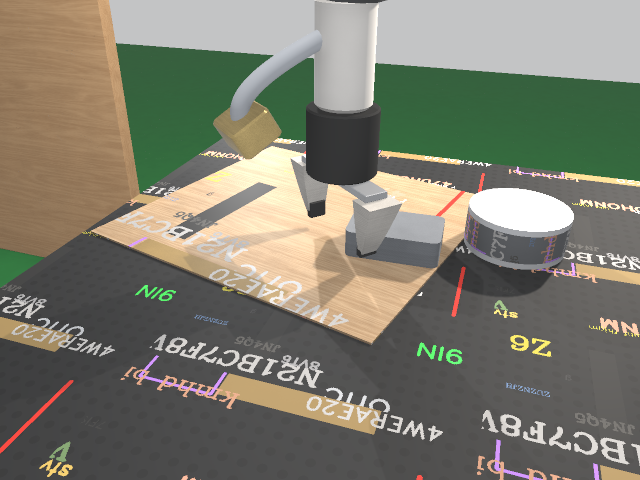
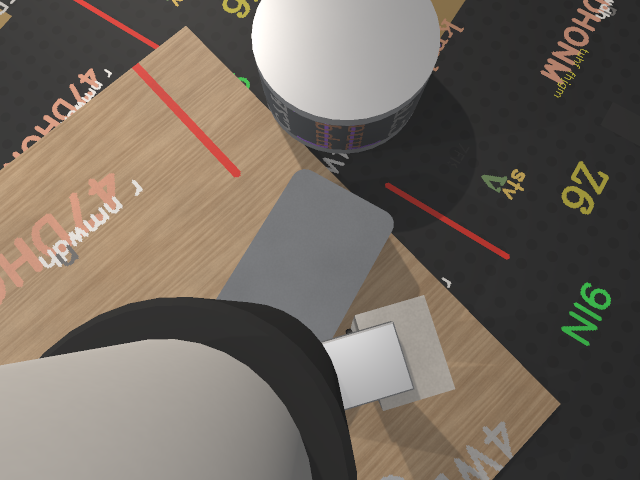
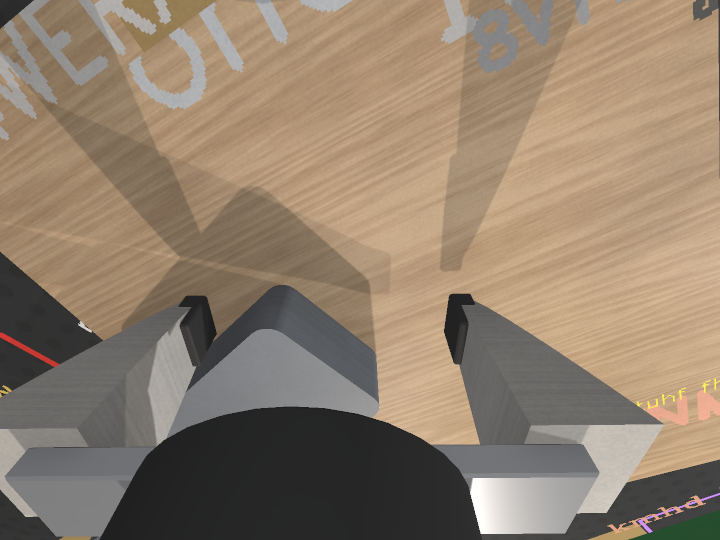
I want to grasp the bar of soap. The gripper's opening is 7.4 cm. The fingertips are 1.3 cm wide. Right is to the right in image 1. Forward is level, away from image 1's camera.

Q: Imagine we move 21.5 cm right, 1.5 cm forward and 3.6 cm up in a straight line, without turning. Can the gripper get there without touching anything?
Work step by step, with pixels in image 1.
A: Path of the gripper's tip: (339, 233) to (591, 189)
Height above the table: 1.2 cm to 4.8 cm
After 1.3 cm, a finger hits the bar of soap at (388, 237).
Answer: No
